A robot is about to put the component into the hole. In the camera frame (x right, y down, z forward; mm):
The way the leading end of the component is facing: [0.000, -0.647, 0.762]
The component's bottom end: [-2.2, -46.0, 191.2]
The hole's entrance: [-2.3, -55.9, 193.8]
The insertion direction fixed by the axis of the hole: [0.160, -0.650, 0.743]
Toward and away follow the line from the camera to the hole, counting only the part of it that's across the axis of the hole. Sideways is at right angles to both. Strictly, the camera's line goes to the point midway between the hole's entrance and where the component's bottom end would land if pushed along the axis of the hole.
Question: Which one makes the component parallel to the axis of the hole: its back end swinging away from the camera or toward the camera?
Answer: Away

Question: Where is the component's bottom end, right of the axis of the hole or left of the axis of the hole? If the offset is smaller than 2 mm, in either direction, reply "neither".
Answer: Right

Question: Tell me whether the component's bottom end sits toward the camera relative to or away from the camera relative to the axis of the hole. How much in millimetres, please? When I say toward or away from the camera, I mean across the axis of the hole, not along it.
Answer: Away, 5 mm

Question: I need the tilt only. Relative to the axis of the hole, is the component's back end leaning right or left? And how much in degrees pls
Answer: Right, 8.4°
